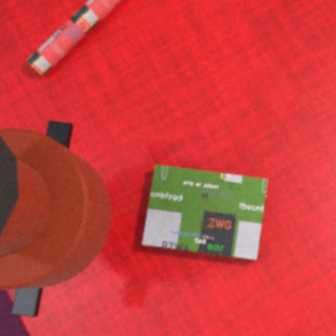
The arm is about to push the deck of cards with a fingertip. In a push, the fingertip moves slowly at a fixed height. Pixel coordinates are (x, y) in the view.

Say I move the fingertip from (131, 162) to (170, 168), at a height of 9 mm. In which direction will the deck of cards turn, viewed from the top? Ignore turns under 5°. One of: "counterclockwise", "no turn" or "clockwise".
clockwise
